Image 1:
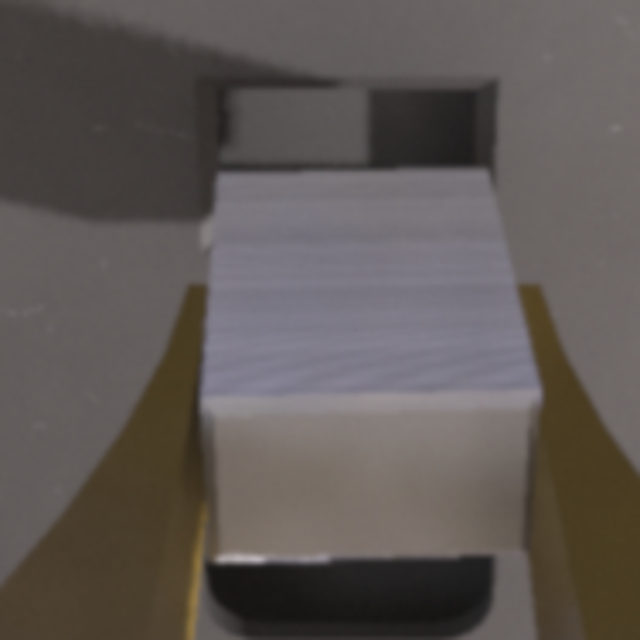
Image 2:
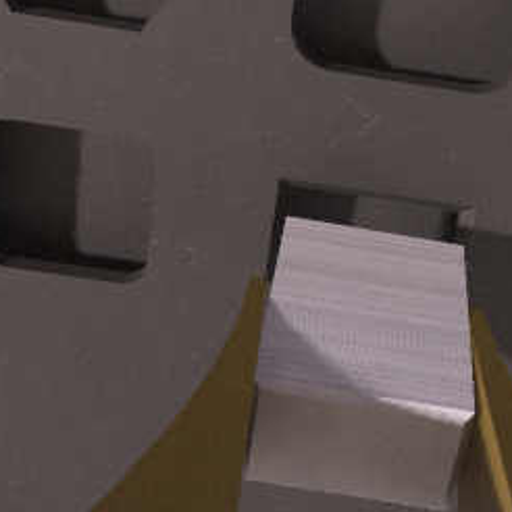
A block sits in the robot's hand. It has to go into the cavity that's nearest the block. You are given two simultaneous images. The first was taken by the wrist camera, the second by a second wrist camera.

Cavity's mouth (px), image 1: [346, 167]
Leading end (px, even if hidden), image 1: [352, 237]
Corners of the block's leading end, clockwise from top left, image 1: [228, 177], [476, 173], [472, 295], [233, 300]
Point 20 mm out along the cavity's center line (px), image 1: [345, 261]
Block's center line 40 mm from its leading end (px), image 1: [371, 478]
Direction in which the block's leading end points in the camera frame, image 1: [-0.04, -0.44, 0.90]
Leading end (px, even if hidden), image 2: [366, 272]
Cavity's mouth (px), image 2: [368, 248]
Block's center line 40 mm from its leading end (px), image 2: [353, 445]
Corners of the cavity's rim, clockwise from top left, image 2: [290, 190], [462, 216], [441, 303], [276, 279]
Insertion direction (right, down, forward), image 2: [0.00, -0.49, 0.87]
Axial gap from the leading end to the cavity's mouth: 11.0 mm
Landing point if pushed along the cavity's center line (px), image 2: [366, 235]
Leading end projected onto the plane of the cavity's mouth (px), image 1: [353, 187]
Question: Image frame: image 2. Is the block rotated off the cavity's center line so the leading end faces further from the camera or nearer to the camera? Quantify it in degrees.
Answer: 0 degrees
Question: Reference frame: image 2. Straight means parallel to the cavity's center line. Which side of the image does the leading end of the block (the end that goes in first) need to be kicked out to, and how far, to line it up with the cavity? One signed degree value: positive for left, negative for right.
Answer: 2°
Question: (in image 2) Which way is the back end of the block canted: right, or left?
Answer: It's canted left.
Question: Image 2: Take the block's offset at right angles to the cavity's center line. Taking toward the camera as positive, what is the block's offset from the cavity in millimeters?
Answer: 2.4 mm
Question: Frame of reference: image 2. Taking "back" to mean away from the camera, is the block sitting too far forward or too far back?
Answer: too far forward
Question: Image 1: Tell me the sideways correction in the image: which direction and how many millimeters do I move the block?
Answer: Left, 0.7 mm
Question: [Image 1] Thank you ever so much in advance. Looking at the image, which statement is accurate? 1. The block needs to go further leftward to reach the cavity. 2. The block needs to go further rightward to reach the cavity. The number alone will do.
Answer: 1
